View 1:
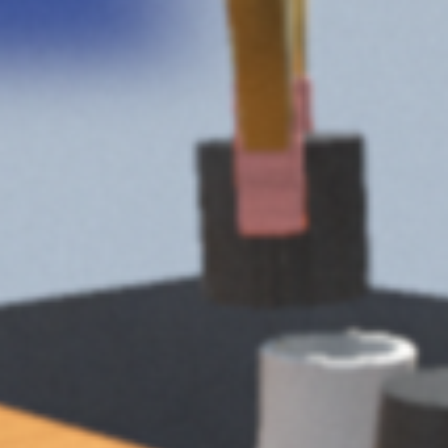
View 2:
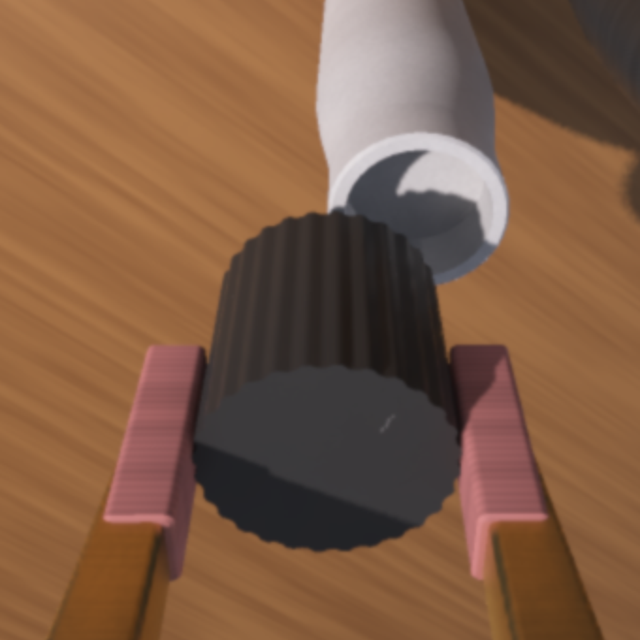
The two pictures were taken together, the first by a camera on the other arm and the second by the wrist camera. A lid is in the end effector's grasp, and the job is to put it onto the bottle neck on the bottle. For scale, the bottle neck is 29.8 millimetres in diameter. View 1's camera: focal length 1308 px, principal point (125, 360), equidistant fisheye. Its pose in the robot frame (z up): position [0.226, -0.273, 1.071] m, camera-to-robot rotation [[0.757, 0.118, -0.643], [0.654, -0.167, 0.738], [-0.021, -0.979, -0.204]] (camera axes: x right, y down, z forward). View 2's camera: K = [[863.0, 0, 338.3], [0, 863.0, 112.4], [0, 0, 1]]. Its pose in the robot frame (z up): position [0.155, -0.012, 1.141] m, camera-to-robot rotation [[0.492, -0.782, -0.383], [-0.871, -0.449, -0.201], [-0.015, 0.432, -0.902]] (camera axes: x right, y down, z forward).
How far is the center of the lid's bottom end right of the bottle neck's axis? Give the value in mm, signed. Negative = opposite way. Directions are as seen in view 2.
-15.1
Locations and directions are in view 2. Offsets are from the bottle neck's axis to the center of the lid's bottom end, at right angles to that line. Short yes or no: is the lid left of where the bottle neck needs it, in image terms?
Yes
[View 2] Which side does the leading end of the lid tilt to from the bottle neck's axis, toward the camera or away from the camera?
Toward
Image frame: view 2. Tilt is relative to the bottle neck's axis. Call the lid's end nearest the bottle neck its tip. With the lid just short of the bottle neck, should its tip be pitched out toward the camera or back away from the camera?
Back away from the camera
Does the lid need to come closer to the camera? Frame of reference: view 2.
Yes.
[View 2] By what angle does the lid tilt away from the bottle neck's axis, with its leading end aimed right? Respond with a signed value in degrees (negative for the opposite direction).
-1
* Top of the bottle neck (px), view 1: (337, 346)
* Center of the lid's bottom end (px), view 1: (287, 293)
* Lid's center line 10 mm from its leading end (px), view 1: (285, 245)
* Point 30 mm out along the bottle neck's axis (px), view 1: (338, 192)
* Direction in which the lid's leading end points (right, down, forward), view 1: [0.07, 0.97, 0.21]
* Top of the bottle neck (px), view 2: (418, 215)
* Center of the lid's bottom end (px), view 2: (328, 300)
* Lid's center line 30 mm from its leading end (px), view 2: (327, 452)
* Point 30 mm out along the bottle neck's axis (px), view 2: (434, 337)
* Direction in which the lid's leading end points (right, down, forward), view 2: [0.00, -0.47, 0.88]
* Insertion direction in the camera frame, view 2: [0.01, -0.43, 0.90]
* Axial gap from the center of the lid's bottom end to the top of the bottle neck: 8.1 mm
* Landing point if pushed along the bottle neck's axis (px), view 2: (329, 270)
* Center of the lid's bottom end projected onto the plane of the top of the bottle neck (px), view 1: (287, 331)
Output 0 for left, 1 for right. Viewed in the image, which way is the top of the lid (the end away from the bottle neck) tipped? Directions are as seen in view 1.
0
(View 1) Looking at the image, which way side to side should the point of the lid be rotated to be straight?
Left
